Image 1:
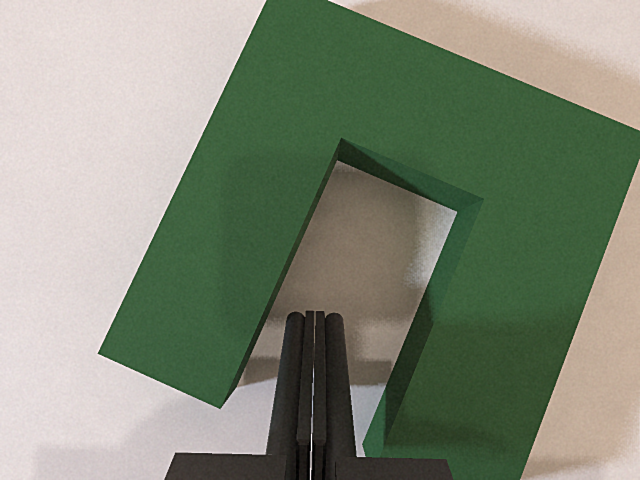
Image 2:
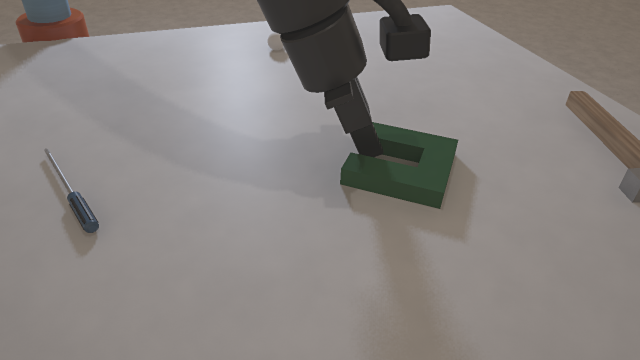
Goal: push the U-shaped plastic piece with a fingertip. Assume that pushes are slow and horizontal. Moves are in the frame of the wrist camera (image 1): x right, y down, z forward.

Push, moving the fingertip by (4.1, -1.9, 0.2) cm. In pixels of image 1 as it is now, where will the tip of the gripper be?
(485, 269)

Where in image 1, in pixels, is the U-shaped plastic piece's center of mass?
(383, 225)

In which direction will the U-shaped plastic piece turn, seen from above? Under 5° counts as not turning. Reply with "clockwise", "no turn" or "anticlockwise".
anticlockwise

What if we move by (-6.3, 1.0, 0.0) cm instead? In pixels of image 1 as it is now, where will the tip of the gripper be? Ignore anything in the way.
(40, 397)

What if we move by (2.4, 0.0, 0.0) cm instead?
(419, 352)
